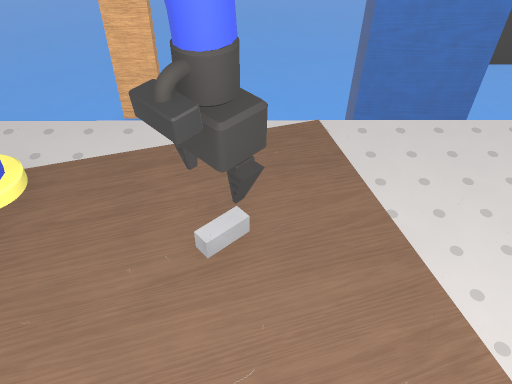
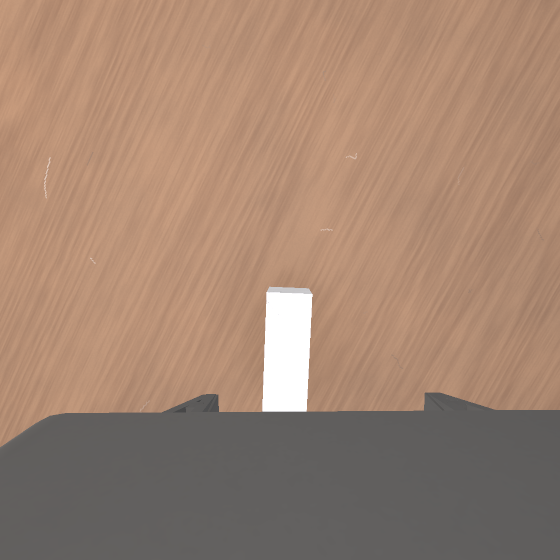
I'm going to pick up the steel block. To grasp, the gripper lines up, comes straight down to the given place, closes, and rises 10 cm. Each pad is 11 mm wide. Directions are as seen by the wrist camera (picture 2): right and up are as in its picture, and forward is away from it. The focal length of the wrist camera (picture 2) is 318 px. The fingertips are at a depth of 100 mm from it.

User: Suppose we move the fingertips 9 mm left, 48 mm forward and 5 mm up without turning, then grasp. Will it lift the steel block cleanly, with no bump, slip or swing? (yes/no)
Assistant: no

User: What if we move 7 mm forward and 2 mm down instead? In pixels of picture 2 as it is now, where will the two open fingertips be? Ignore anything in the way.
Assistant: [223, 408] and [413, 407]

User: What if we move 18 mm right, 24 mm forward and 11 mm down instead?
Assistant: [277, 413] and [442, 412]

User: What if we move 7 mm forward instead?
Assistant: [222, 402] and [414, 400]

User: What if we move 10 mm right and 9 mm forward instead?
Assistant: [254, 400] and [443, 398]
